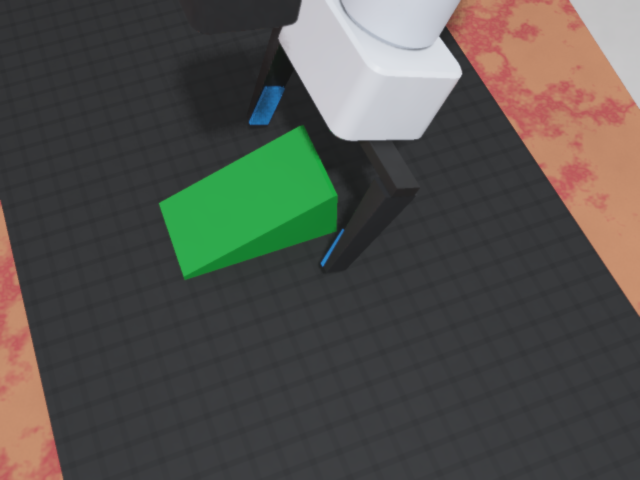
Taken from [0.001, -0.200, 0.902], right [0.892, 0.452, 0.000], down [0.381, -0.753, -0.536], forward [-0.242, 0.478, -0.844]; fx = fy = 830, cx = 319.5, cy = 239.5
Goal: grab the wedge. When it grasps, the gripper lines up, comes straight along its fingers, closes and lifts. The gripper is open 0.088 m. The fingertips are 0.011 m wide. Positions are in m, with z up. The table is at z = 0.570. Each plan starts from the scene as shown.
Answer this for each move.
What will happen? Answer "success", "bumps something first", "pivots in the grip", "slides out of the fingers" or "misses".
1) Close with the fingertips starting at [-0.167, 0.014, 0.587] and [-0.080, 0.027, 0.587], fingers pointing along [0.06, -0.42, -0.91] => slides out of the fingers
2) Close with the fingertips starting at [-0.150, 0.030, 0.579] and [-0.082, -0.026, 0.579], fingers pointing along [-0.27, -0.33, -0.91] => success
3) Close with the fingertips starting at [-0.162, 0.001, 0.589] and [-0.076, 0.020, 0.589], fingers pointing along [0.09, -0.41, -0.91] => slides out of the fingers
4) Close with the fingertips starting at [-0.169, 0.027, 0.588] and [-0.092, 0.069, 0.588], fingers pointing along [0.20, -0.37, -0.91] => misses
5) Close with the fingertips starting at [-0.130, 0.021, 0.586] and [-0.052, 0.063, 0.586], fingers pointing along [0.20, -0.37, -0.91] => bumps something first
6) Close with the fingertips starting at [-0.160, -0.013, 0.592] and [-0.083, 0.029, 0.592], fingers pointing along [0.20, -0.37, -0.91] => slides out of the fingers
